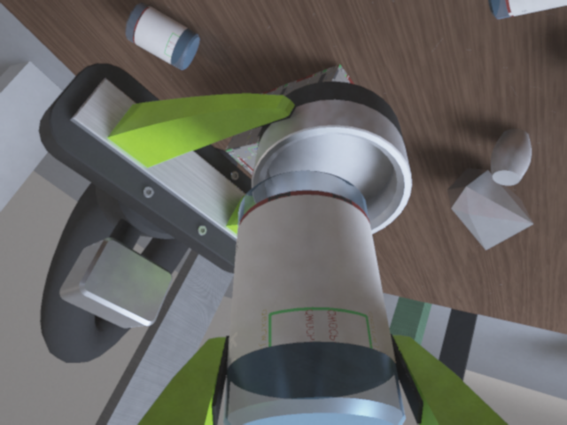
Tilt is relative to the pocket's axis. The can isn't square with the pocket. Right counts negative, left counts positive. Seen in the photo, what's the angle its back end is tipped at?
-4.4°

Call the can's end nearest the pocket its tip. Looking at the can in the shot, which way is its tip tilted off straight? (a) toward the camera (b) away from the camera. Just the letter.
a

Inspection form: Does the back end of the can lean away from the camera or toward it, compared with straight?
The back end leans 4.3° away from the camera.

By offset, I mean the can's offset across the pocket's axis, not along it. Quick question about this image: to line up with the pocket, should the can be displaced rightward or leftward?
It should be displaced rightward.
